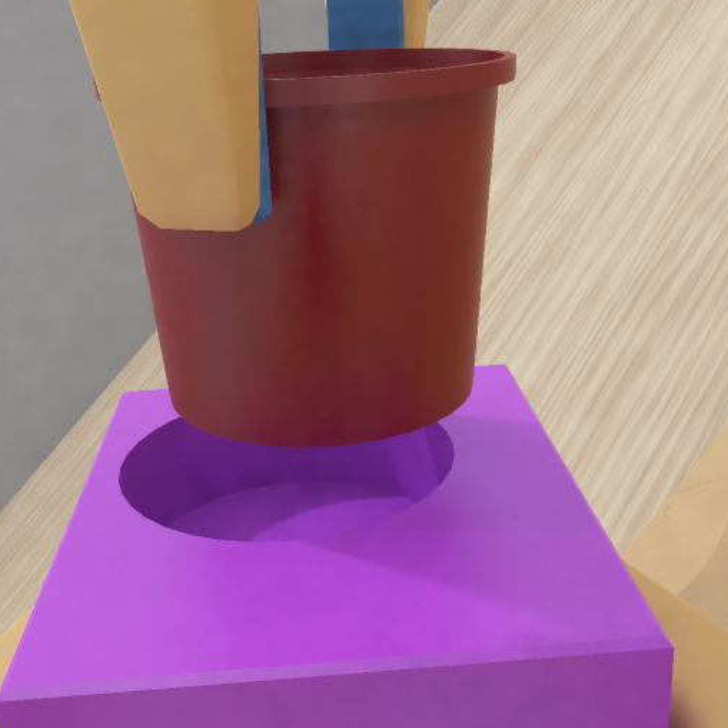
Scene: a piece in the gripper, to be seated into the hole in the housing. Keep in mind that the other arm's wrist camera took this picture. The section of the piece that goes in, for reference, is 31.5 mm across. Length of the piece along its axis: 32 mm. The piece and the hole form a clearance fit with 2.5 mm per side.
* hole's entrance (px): (287, 454)

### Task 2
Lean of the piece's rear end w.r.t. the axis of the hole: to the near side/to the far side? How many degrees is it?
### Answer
0 degrees
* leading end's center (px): (321, 382)

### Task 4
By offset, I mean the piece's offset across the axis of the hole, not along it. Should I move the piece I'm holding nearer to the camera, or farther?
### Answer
I should move it farther.
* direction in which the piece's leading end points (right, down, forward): [0.04, 0.94, 0.34]

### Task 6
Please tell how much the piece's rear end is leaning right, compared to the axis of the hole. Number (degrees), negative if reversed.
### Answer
1
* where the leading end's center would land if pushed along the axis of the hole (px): (327, 459)
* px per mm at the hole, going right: 9.1
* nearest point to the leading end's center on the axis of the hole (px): (280, 378)
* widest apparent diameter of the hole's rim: 336 px
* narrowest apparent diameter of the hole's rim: 148 px
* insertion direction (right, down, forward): [0.06, 0.94, 0.34]
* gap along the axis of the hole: 9.0 mm

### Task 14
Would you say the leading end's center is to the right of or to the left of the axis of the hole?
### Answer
right

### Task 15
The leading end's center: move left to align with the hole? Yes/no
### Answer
yes
